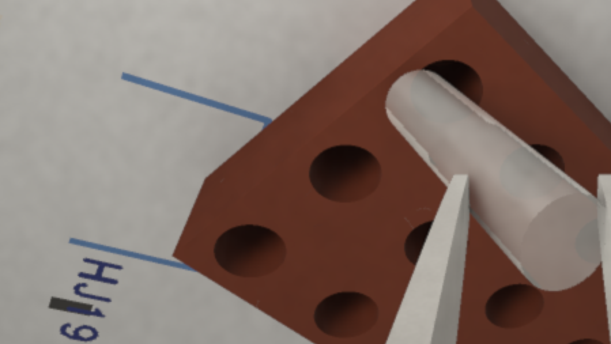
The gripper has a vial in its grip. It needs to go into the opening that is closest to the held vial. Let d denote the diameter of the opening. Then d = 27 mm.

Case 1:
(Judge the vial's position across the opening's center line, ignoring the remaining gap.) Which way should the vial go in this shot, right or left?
It should go right.

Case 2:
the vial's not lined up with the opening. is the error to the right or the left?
to the left

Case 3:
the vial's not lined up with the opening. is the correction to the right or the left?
to the right

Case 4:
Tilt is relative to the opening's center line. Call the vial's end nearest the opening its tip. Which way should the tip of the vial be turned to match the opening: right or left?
Right

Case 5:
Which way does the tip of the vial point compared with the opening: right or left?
Left

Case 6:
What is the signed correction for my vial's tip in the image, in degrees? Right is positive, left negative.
18°

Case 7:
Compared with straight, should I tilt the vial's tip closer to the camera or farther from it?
Closer to the camera.
